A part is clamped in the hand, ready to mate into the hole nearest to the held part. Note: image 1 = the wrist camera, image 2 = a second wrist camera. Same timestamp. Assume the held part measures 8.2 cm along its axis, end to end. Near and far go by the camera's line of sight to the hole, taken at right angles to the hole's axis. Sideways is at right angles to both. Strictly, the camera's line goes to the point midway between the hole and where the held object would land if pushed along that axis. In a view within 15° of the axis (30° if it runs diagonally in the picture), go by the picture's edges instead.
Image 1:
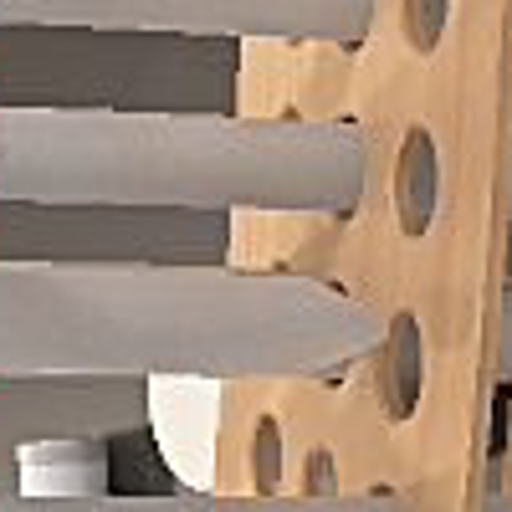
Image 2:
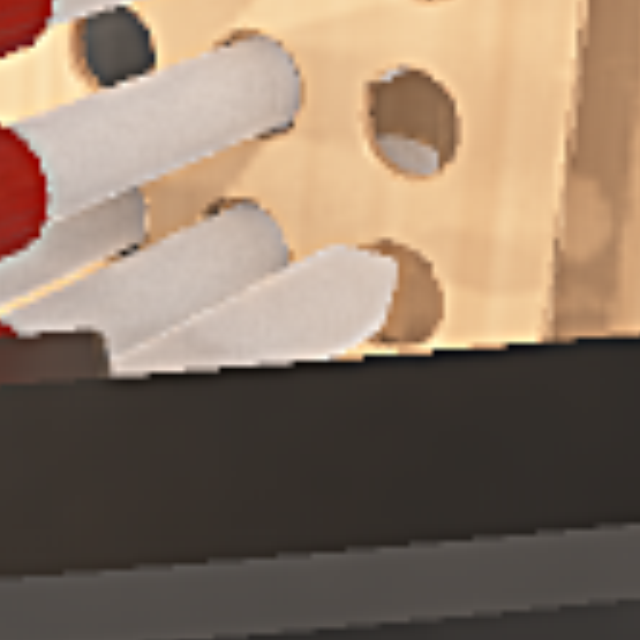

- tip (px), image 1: (385, 327)
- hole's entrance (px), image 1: (397, 365)
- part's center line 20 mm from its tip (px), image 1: (160, 323)
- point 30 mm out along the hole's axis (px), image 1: (58, 360)
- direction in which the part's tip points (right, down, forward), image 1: [0.99, 0.02, 0.13]
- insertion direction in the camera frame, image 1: [0.99, 0.02, 0.13]
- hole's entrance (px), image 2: (391, 297)
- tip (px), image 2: (388, 268)
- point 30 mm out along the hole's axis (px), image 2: (198, 410)
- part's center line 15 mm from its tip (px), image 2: (297, 320)
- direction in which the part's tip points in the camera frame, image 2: [0.64, -0.30, 0.71]
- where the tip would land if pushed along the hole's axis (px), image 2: (397, 263)
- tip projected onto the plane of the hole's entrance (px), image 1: (402, 328)
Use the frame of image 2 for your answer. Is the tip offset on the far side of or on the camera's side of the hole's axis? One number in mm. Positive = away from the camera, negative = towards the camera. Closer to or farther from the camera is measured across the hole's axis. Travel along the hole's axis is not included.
-2.3
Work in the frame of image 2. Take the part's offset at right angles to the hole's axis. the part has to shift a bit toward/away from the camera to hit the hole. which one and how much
away, 2.3 mm
